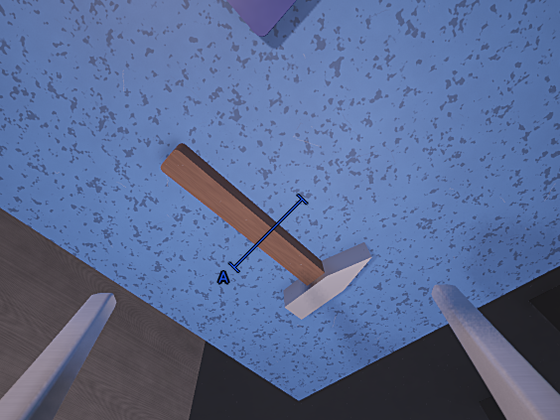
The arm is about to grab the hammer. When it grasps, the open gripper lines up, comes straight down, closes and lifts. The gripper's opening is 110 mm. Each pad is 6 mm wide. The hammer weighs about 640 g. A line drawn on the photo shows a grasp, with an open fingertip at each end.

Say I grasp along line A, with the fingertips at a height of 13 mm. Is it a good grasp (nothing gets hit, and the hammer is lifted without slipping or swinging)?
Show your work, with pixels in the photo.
Open fingertips: [234, 267] and [302, 199]
Way in: clear.
The fingers overlap it by 9 mm from their tips.
Width at the pads: 25 mm
Once gripped, the pads press on it head-on.
Weight: about 640 g
Center of mass: [314, 278], 79 mm horizontally from the middle of where it's gripped
That's more twist than the pads can resist.
Answer: No
